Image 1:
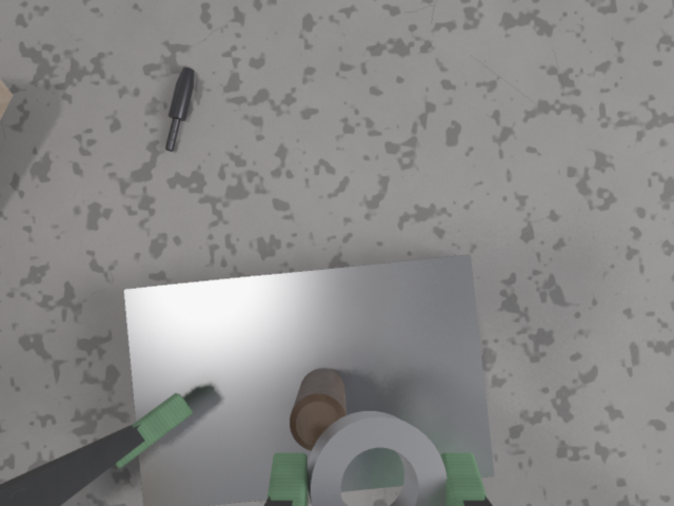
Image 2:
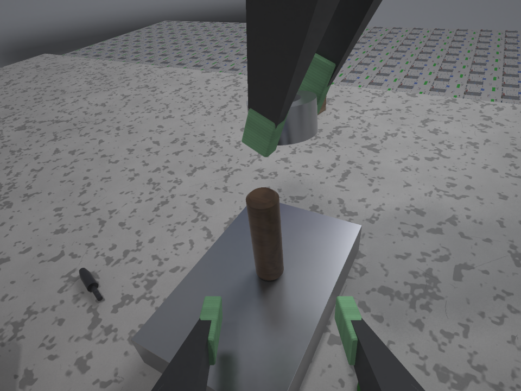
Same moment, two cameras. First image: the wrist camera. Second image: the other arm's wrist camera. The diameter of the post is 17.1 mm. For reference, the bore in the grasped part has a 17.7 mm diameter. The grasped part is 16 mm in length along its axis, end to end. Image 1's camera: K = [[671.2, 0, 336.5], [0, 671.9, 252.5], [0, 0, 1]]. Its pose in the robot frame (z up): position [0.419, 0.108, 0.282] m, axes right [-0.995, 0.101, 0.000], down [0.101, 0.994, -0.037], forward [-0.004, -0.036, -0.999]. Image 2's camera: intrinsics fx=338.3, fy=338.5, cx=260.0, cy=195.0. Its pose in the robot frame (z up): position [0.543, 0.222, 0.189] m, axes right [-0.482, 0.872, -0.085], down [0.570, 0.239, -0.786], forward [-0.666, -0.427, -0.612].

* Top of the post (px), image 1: (318, 424)
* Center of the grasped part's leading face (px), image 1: (369, 475)
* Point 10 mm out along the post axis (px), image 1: (317, 432)
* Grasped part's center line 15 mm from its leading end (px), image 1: (379, 487)
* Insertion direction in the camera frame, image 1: [0.00, 0.04, 1.00]
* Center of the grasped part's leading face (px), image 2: (284, 133)
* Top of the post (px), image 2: (262, 195)
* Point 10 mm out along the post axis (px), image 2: (260, 178)
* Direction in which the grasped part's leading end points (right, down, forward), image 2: [0.11, 0.86, 0.49]
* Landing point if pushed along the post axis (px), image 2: (286, 184)
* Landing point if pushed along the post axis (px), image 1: (364, 445)
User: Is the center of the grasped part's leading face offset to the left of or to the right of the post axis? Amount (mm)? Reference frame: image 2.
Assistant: Right, 13 mm
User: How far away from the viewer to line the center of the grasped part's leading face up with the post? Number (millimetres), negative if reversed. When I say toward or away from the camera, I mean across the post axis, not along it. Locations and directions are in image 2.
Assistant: -8
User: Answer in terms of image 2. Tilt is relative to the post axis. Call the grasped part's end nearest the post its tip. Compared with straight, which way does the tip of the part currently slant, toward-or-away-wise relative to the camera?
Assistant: Toward the camera
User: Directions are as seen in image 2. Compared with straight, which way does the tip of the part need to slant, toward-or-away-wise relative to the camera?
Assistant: Away from the camera
